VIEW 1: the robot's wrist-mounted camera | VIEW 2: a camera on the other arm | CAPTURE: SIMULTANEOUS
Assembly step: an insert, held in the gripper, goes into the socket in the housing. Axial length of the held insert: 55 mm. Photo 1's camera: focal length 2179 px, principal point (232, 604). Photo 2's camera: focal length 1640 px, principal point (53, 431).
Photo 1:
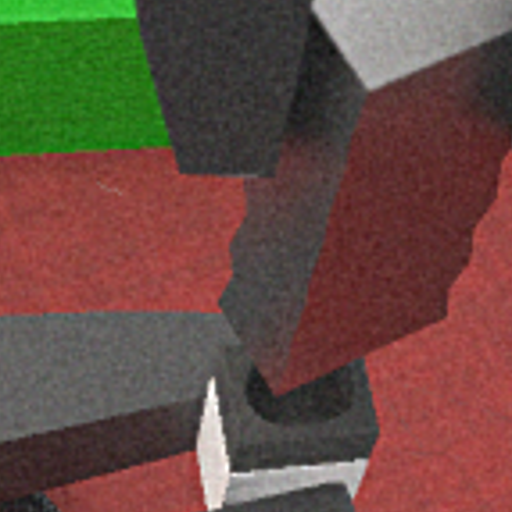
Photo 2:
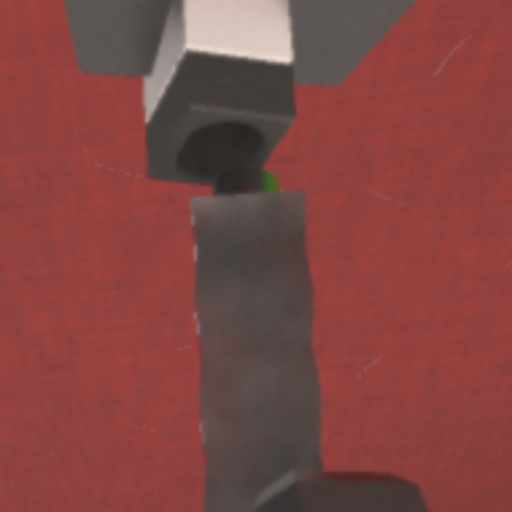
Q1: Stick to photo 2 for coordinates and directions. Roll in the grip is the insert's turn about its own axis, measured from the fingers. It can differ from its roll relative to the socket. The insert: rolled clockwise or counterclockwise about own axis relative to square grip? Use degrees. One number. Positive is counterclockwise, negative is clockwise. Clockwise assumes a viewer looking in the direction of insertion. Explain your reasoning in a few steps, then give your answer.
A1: Across its tip, its midline runs from (213, 194) to (278, 189)
Square in the fingers, that would run from (216, 186) to (274, 197)
So it's rolled about 28° counterclockwise
=> 28

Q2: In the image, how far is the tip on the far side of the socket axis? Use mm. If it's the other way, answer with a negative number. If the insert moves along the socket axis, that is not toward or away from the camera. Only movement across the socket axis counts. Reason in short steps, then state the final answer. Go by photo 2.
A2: Photo 2: tip at (245, 192), socket at (219, 152)
Photo 1: tip at (323, 339), socket at (299, 386)
Let g be the gap along the axis, d the offset away from photo 2's camera, and s the offset to the right in photo 2
s ≈ 2.5 mm
In photo 2 it looks 4.3 mm out along the axis: 0.85 g + 0.52 d = 4.3
In photo 1 it looks 0.8 mm across the axis (right is positive): 0.69 d - 0.72 s = 0.8
Solving: g = 2.8 mm, d = 3.8 mm
=> 3.8

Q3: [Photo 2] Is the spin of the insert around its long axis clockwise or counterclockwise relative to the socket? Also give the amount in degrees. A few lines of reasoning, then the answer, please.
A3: Across its tip, its midline runs from (213, 194) to (278, 189)
Matched to the socket, that would run from (215, 188) to (276, 195)
So it's rolled about 20° counterclockwise
=> counterclockwise, 20°
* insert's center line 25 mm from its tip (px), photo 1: (366, 204)
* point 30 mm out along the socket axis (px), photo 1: (348, 229)
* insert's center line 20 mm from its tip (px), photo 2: (256, 365)
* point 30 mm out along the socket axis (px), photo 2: (233, 419)
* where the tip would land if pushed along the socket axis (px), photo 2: (244, 169)
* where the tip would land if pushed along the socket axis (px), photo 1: (318, 352)
